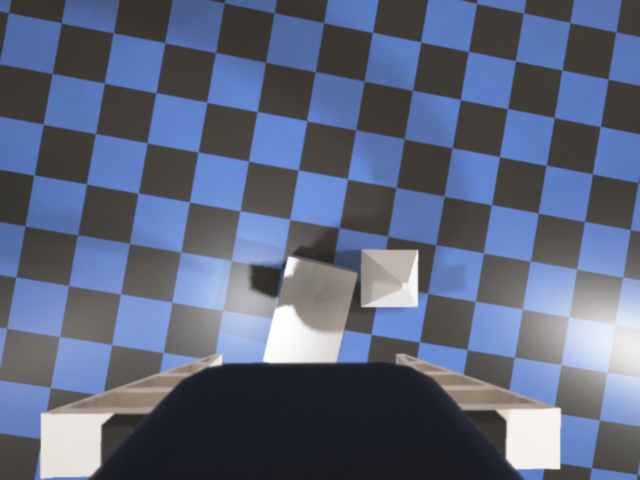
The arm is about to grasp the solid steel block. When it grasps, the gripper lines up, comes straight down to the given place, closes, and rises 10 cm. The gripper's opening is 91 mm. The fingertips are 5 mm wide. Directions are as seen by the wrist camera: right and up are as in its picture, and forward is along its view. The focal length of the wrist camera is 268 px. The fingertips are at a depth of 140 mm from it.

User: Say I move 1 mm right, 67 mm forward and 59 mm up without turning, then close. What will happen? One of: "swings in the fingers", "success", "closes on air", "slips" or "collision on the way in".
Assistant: closes on air

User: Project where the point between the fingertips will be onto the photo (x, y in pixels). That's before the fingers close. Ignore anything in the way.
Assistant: (314, 244)

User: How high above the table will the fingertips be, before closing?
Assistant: 10 mm

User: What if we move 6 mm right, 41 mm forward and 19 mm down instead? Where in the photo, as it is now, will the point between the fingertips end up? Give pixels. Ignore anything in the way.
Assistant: (320, 359)

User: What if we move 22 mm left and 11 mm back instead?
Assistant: (262, 368)

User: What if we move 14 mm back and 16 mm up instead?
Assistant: (309, 337)

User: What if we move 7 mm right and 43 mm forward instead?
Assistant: (322, 331)

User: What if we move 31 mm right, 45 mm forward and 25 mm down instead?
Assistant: (356, 365)

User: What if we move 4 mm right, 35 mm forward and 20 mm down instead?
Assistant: (318, 366)

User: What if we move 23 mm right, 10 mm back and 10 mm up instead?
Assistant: (355, 348)
